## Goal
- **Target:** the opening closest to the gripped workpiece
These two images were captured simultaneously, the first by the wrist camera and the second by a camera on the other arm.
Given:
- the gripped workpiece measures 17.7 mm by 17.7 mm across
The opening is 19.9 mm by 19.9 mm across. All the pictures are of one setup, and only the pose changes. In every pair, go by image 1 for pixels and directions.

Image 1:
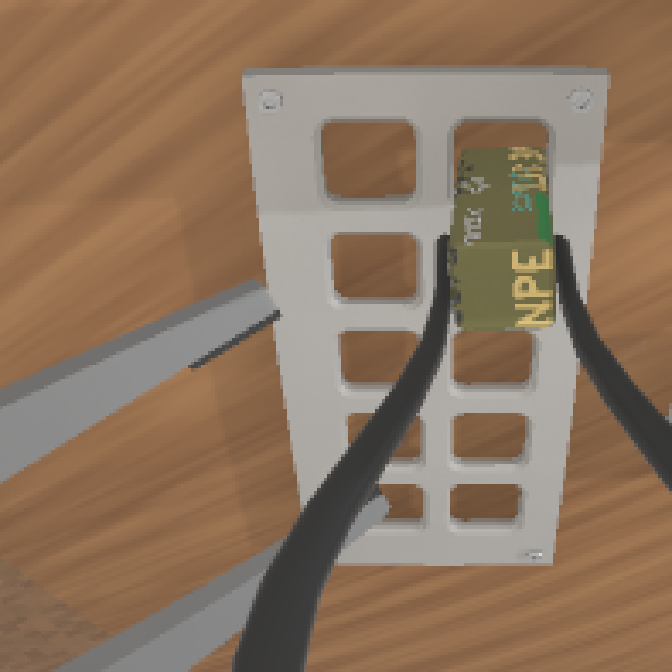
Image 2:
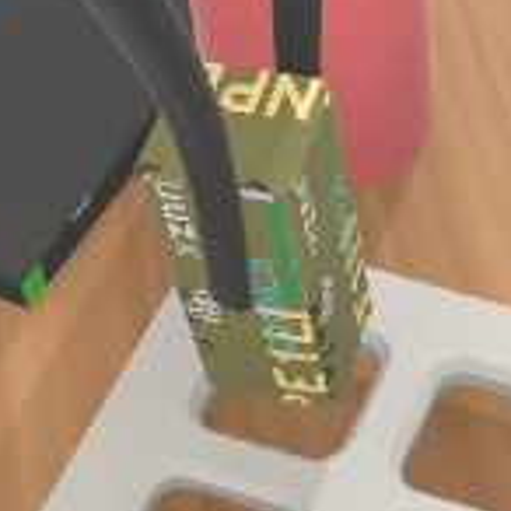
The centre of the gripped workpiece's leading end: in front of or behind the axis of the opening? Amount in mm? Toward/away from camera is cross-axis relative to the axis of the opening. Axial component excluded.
0.6 mm behind
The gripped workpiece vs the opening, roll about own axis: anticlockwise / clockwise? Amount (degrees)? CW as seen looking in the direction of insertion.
5° anticlockwise

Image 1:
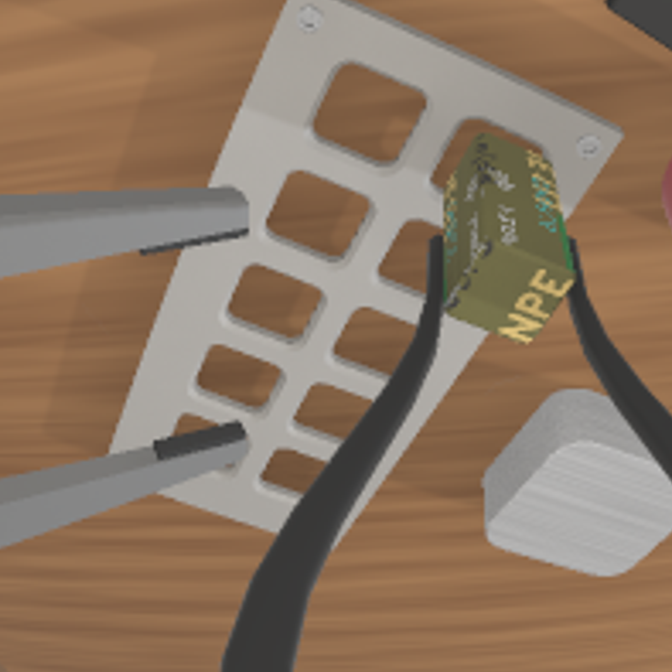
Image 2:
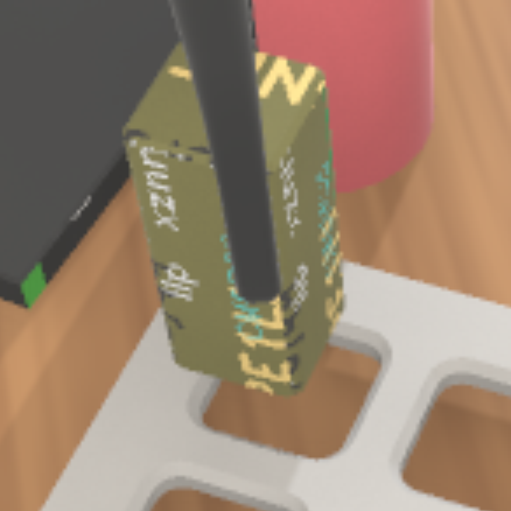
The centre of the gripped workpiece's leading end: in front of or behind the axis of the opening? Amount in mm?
2.9 mm in front
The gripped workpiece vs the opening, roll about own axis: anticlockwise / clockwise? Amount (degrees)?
1° anticlockwise

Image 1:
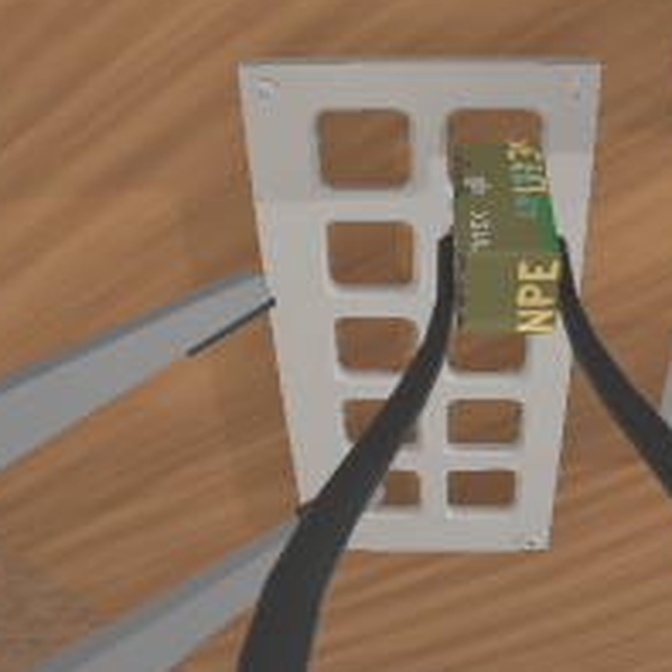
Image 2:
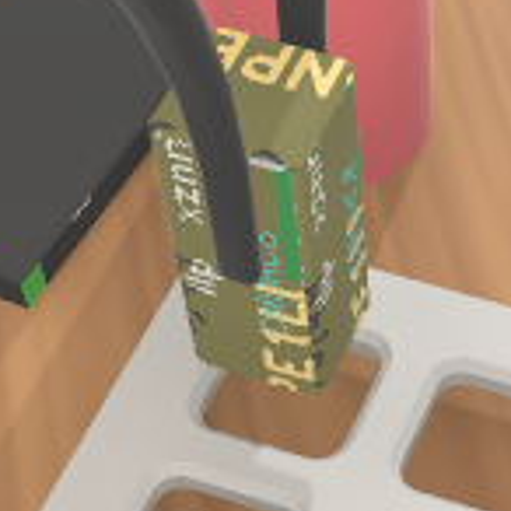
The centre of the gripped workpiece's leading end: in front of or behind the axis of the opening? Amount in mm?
0.0 mm
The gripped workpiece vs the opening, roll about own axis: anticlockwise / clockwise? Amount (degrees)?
0°

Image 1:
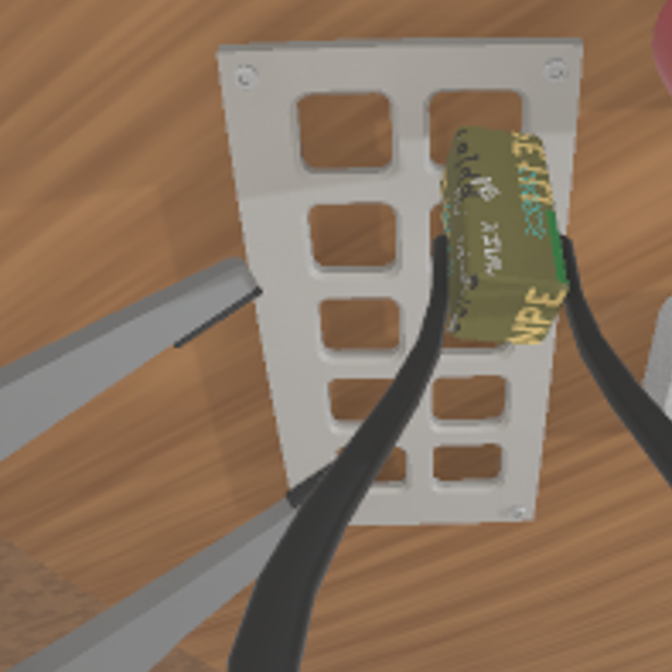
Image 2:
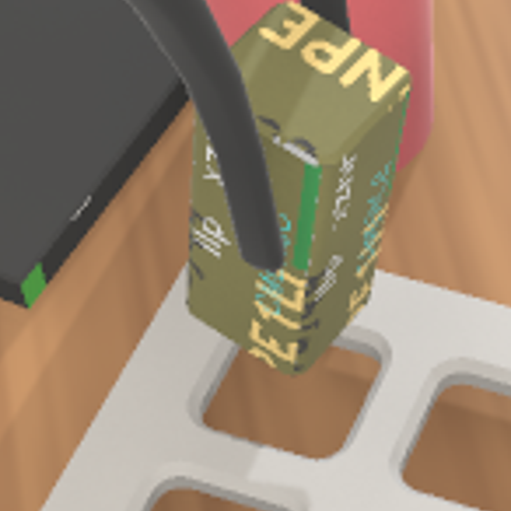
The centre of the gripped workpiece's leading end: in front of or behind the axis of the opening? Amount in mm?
1.0 mm in front
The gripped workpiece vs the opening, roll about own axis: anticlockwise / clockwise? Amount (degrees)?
12° clockwise

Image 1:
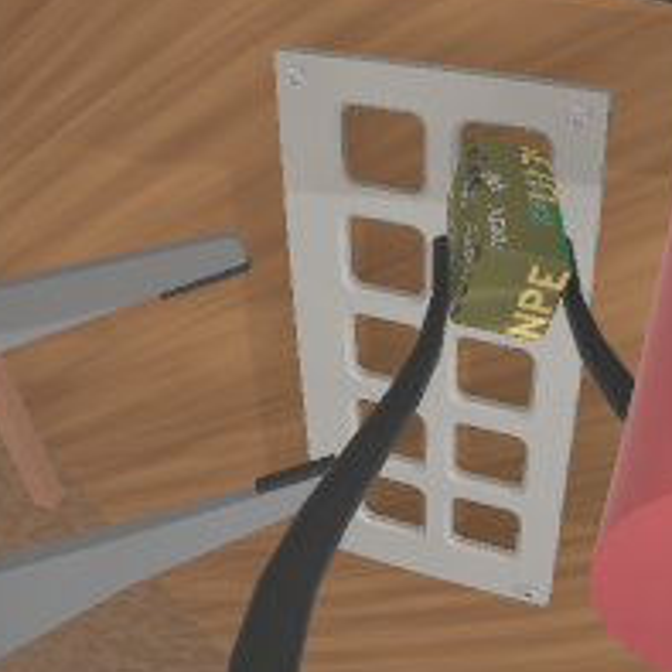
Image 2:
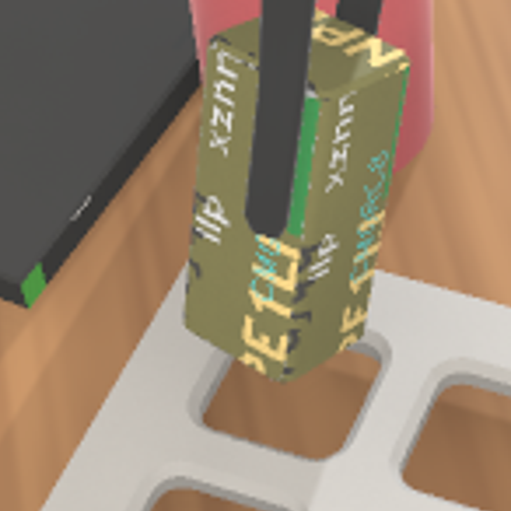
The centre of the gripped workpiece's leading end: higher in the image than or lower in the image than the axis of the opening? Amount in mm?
2.2 mm higher
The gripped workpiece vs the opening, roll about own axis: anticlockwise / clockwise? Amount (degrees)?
16° clockwise

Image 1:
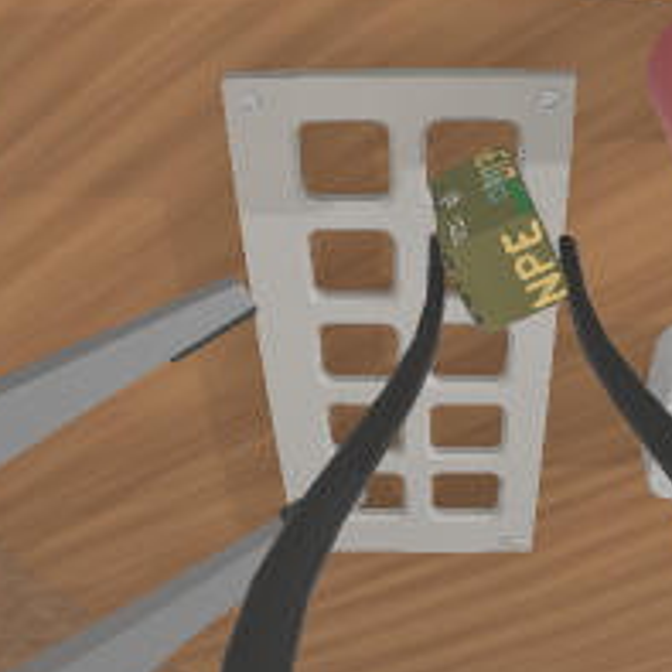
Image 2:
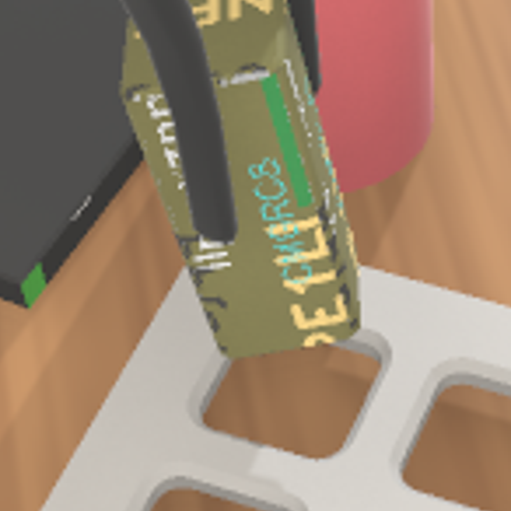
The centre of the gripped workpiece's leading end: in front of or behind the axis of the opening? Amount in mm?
0.4 mm behind
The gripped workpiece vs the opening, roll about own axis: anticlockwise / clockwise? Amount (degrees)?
25° anticlockwise
